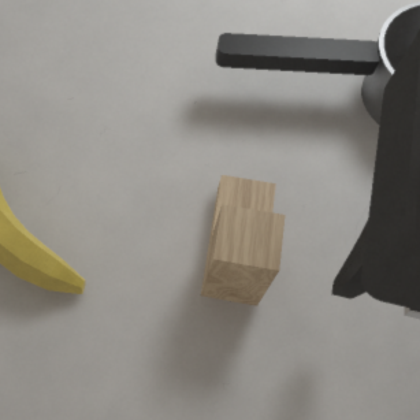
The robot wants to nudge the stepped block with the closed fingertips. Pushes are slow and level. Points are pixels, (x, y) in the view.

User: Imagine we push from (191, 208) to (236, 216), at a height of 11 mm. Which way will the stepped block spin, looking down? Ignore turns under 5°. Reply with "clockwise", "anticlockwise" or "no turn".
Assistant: clockwise
